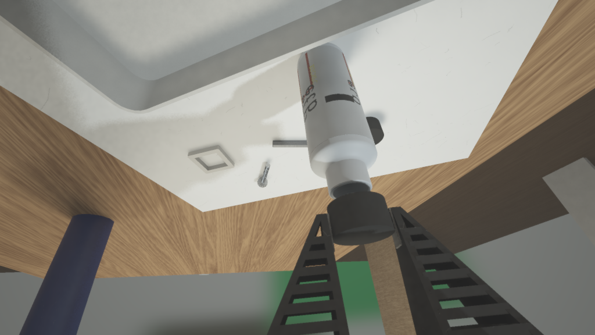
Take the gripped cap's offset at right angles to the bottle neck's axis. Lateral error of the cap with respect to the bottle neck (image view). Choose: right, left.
Right
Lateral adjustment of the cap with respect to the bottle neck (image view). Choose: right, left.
Left
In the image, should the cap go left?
Yes
